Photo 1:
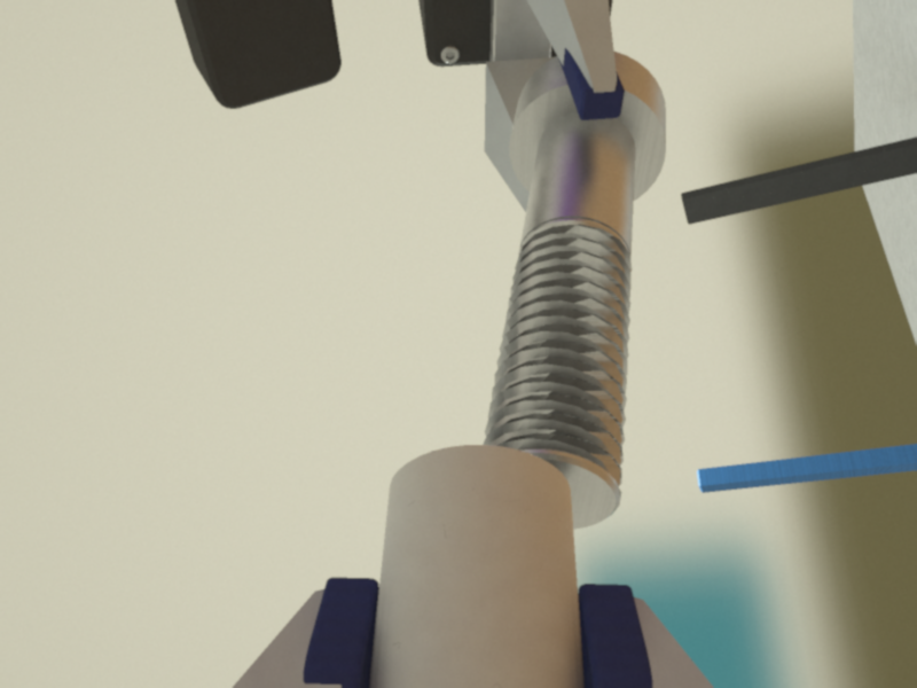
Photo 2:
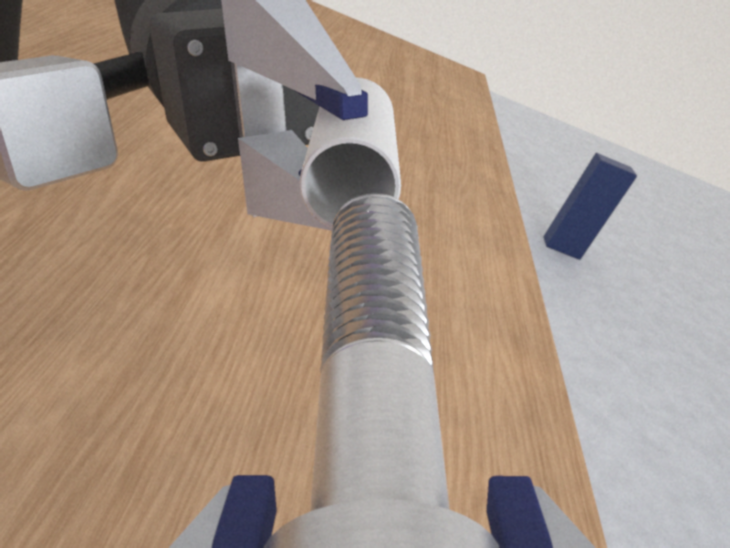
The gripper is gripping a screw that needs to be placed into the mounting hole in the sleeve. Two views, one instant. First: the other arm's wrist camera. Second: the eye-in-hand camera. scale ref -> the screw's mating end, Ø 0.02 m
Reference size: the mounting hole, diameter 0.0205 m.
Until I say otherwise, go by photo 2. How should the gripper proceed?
Swing the screw's rear end 8° toward the viewer, pivoting on its tip. Move the screw 5.8 mm to the left and 8.8 mm toward the viewer. Then slide it straight in.
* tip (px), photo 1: (547, 496)
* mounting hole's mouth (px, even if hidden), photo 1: (479, 492)
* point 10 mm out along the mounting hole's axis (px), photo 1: (480, 427)
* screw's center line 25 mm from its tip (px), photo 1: (563, 356)
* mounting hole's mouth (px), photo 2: (350, 186)
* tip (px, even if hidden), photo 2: (374, 228)
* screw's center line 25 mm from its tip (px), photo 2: (375, 298)
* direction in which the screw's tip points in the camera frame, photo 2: [0.00, -0.62, 0.79]
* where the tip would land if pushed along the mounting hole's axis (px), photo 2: (374, 223)
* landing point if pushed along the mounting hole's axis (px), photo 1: (548, 514)
